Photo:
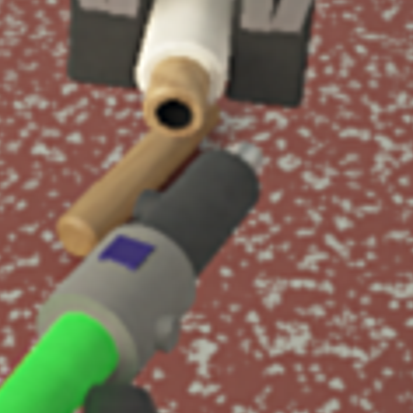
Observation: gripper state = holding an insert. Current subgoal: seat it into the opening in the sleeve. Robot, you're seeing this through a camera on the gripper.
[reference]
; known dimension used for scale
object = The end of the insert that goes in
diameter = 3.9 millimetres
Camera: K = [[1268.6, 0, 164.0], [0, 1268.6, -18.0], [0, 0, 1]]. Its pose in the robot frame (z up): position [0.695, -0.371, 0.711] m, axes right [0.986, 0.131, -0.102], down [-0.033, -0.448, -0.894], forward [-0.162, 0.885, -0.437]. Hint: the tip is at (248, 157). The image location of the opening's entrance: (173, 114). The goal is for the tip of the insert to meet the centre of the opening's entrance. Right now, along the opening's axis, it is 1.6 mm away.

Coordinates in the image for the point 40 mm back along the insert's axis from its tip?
(51, 384)
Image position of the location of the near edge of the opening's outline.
(176, 98)
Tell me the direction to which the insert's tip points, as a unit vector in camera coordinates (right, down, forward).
[0.46, -0.36, 0.81]
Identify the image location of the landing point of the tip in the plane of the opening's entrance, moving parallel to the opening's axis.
(249, 147)
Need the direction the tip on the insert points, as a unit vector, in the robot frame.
[0.34, 0.94, -0.08]
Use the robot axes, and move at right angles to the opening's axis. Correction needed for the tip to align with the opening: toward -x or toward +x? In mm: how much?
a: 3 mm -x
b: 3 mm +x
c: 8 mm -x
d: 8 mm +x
c
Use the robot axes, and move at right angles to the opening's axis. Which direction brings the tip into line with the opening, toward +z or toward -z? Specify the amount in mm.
+z, 5 mm
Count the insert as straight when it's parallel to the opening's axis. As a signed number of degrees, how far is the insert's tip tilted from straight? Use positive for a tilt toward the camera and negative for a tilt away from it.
-4°
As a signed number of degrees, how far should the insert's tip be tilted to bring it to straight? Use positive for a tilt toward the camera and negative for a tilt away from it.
+4°
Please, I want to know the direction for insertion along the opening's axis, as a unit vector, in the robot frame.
[0.00, 1.00, 0.07]
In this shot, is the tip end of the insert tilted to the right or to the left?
It's tilted to the right.
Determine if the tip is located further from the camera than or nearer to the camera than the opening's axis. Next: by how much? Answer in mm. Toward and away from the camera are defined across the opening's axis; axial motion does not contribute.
further, 3 mm
